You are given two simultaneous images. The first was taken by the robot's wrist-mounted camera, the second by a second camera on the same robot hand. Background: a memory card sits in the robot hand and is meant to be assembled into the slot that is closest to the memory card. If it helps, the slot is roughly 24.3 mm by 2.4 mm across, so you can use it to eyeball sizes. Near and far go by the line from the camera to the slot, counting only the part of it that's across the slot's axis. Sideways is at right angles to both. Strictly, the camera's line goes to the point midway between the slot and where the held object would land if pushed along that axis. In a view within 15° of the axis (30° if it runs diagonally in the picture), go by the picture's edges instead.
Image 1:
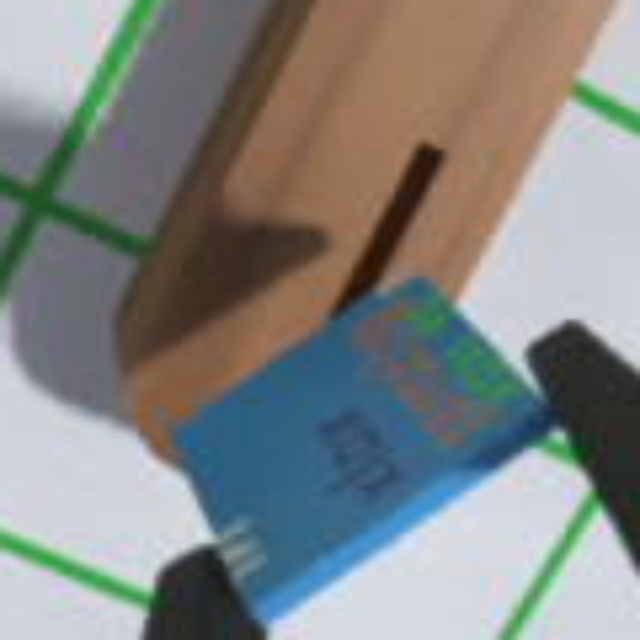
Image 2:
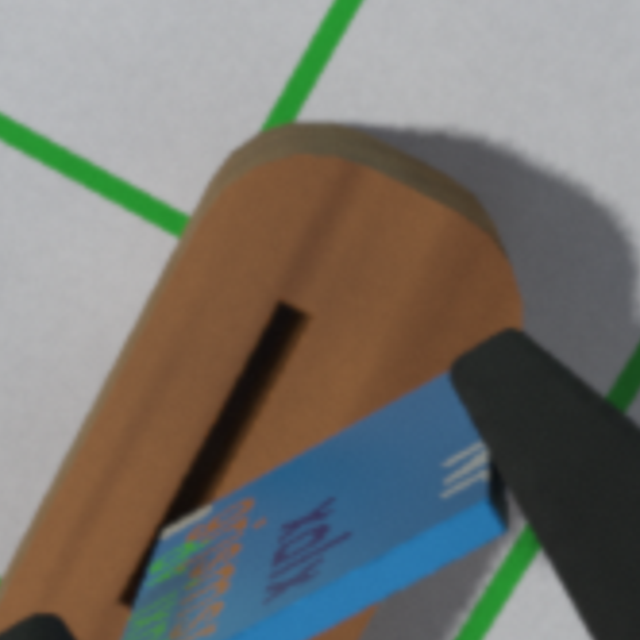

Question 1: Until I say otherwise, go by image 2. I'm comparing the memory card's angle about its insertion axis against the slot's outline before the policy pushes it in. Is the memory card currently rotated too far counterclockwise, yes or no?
No.

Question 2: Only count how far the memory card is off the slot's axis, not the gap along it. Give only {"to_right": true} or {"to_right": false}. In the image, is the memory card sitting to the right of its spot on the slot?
{"to_right": true}

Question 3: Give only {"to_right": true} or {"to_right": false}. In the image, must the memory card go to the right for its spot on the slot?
{"to_right": false}

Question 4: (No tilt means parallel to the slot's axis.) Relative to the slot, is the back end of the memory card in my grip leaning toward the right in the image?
No

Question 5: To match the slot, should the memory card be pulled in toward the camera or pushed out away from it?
Pushed out
